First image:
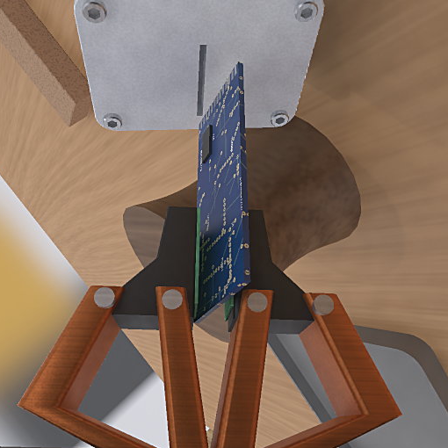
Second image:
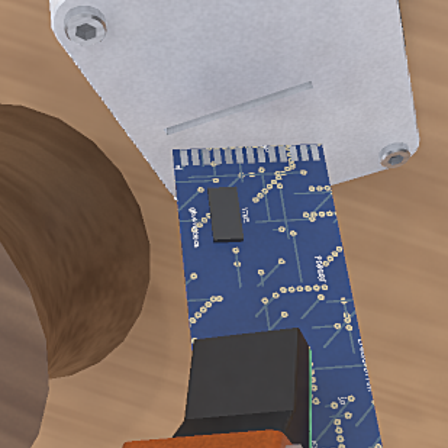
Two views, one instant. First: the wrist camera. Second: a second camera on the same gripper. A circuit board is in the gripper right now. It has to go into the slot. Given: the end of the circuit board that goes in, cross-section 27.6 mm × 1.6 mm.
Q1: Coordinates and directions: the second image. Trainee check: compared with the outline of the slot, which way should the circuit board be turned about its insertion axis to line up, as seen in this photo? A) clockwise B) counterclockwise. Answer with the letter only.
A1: B
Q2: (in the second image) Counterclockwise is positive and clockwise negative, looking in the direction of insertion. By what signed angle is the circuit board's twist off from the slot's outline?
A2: -22°
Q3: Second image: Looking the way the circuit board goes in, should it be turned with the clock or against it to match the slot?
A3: Against it
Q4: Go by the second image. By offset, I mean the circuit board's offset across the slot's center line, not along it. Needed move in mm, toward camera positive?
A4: 5 mm
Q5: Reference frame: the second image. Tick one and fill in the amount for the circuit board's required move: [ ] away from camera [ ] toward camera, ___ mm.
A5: Toward camera, 5 mm
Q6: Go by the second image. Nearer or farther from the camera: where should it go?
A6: nearer
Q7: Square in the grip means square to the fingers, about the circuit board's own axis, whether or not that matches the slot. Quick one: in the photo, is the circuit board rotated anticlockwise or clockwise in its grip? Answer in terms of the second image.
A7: It's rotated clockwise in its grip.
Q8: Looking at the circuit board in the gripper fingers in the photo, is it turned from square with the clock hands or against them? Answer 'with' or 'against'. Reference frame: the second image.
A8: with
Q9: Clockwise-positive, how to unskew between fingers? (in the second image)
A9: -22°
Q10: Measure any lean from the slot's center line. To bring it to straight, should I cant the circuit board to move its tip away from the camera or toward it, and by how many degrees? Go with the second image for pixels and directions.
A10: Tip toward the camera, 5°
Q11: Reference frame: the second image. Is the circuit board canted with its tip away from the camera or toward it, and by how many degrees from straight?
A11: Tip away from the camera, 5°
